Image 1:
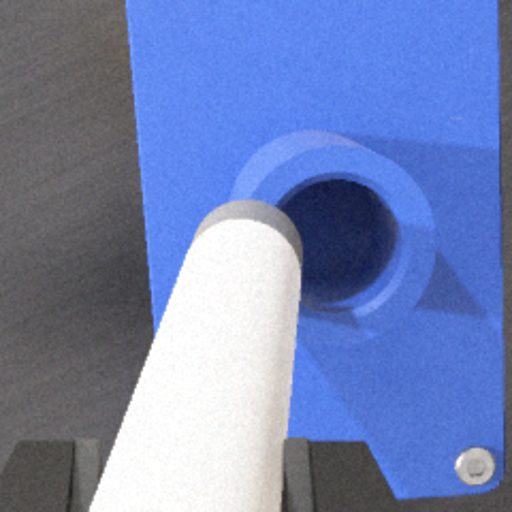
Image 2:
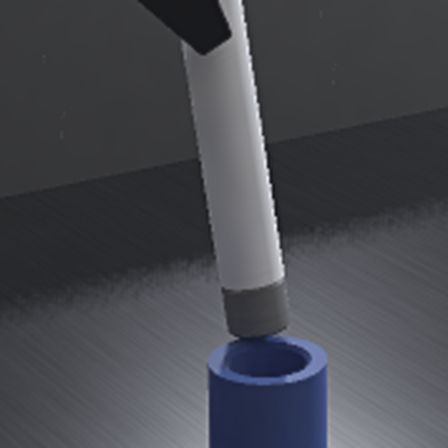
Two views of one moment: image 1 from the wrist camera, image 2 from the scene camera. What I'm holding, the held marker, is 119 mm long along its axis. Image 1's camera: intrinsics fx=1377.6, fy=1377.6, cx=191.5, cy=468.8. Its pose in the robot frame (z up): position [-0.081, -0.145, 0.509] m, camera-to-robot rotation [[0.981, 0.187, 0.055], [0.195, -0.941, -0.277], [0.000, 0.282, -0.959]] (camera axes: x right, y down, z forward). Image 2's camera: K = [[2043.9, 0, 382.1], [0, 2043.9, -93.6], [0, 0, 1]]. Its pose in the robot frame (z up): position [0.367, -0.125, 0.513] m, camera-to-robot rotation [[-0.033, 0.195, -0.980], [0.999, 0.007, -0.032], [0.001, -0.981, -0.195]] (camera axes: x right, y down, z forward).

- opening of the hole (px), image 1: (336, 247)
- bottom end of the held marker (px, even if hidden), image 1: (247, 252)
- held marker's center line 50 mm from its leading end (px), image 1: (216, 386)
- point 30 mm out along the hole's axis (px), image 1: (363, 282)
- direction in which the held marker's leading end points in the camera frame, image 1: [0.10, -0.40, 0.91]
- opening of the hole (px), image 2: (267, 359)
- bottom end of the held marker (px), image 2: (260, 329)
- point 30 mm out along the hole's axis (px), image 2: (266, 231)
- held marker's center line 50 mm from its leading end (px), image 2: (226, 116)
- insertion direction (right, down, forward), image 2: [0.00, 0.98, 0.20]
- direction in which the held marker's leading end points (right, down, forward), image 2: [0.14, 0.98, 0.12]
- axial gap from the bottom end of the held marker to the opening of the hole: 2 mm
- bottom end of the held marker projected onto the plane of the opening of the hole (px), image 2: (260, 338)
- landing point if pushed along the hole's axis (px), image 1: (246, 250)
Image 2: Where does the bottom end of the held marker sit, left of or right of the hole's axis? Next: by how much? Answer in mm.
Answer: left, 2 mm
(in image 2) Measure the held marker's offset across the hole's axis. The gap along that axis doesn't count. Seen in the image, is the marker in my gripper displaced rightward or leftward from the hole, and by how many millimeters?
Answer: Leftward, 2 mm
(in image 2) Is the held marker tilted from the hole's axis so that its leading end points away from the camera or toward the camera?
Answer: toward
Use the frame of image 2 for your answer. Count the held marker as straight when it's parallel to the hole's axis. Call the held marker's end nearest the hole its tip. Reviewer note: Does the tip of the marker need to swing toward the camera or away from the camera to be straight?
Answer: The tip needs to swing 5° away from the camera.
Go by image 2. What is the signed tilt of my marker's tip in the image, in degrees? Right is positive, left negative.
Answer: 8°
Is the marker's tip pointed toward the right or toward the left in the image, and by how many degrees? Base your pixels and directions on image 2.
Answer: Toward the right, 8°
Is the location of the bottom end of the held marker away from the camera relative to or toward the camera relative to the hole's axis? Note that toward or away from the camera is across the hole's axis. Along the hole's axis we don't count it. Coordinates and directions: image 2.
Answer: away
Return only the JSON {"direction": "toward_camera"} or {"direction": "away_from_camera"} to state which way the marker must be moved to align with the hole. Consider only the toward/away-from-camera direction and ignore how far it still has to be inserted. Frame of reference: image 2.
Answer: {"direction": "toward_camera"}
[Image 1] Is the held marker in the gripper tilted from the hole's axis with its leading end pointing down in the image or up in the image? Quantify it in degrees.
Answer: up, 8°
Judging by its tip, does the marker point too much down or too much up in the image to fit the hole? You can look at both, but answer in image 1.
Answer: up
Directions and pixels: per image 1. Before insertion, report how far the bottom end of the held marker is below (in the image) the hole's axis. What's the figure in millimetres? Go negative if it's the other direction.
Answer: 0
